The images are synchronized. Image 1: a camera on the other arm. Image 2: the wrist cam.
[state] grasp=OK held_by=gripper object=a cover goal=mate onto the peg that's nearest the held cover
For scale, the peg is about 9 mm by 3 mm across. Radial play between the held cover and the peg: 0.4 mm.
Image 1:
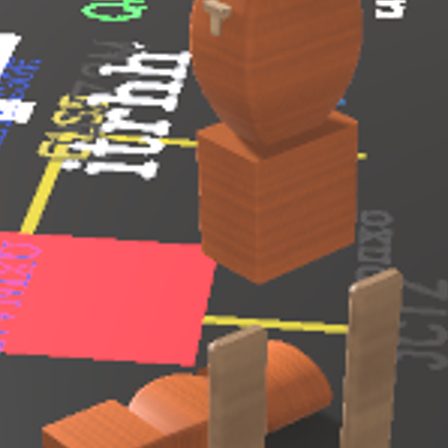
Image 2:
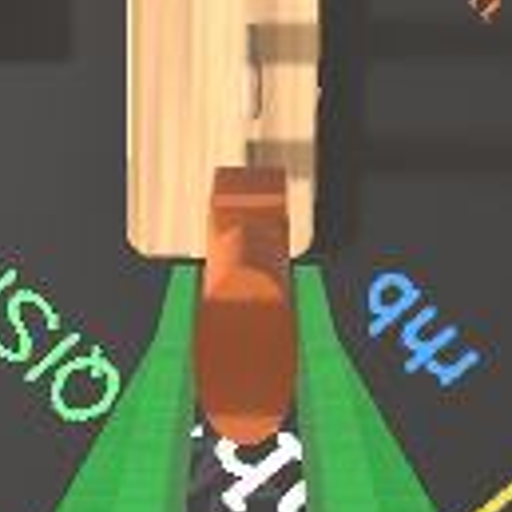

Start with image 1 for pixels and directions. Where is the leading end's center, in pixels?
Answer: [279, 248]
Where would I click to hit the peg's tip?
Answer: [238, 334]
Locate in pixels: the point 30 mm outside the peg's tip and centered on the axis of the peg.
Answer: [240, 107]
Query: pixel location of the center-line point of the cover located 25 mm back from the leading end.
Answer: [277, 53]
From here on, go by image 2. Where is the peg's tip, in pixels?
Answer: [249, 244]
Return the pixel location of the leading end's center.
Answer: [249, 220]
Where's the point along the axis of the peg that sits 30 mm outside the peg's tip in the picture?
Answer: [250, 303]
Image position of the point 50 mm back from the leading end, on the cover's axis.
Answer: [245, 342]
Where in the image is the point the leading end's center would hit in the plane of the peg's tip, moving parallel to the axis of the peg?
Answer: [249, 204]
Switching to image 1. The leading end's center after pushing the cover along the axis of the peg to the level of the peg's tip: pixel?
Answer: [277, 318]
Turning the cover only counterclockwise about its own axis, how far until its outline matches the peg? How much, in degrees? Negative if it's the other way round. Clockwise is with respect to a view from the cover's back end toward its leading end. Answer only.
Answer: -1
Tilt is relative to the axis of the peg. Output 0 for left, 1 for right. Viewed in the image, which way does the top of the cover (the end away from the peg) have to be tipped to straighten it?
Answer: 1
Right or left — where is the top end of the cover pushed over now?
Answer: It is pushed over to the left.
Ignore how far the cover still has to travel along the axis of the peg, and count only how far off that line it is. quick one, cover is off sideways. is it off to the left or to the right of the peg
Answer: to the right
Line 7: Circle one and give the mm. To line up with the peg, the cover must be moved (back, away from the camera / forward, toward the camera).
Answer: Forward, toward the camera, 4.6 mm
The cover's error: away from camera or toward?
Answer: Away from the camera.
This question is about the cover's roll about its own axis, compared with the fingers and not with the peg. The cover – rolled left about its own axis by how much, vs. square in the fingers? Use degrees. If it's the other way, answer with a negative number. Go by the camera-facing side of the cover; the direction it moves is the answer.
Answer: 0
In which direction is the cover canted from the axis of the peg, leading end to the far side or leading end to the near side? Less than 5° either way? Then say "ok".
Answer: ok
